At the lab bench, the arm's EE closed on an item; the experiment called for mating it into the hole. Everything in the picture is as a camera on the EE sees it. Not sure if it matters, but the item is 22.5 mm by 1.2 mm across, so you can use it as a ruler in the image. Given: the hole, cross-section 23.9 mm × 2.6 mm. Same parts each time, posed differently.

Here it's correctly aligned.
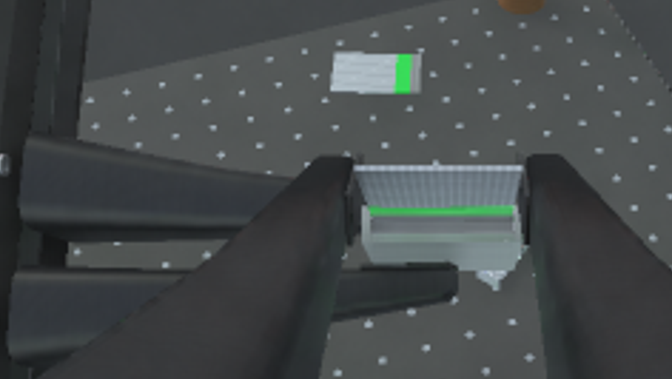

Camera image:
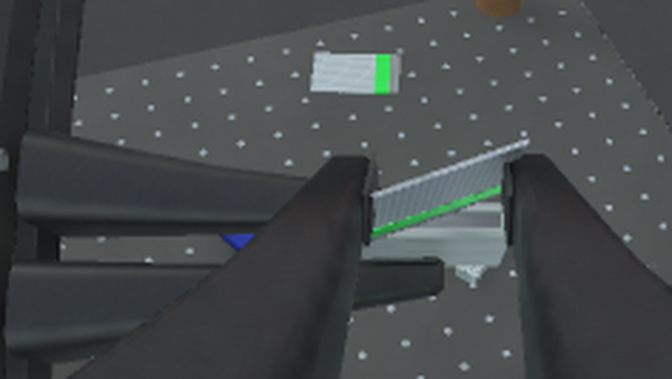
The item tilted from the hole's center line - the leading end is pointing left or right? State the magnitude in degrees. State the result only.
Left, 4 degrees

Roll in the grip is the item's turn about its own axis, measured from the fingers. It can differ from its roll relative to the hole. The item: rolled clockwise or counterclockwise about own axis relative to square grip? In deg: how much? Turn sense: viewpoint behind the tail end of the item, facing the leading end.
Counterclockwise, 21 degrees
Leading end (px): (432, 216)
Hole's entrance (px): (433, 220)
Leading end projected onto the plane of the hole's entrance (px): (431, 231)

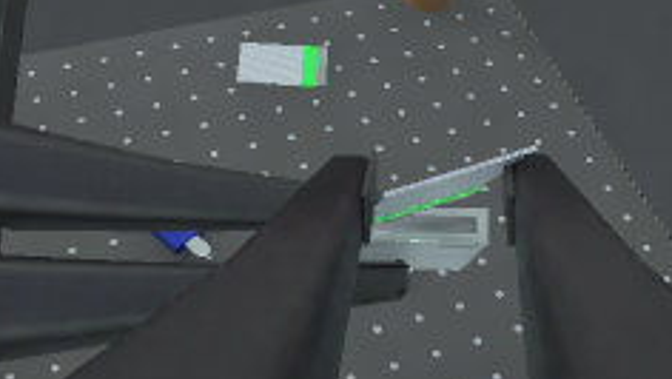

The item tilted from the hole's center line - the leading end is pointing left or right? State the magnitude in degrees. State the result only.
Left, 8 degrees

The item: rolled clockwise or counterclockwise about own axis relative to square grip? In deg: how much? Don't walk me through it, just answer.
Counterclockwise, 20 degrees
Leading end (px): (402, 213)
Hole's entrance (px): (408, 224)
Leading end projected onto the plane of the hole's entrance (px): (397, 224)

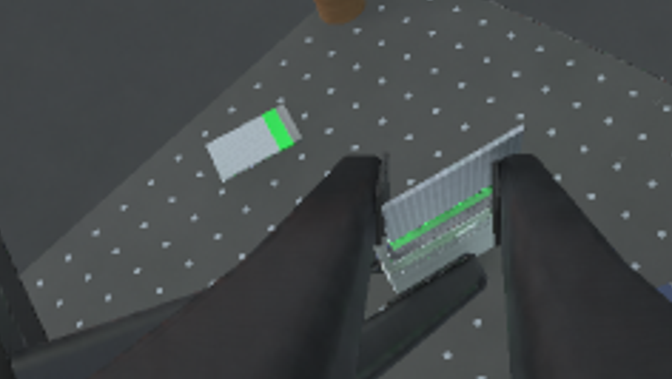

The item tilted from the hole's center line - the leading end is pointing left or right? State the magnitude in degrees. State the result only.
0 degrees

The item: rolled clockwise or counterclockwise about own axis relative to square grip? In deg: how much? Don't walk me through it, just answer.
Counterclockwise, 31 degrees
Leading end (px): (453, 216)
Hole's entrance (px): (452, 218)
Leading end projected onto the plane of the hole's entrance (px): (453, 219)
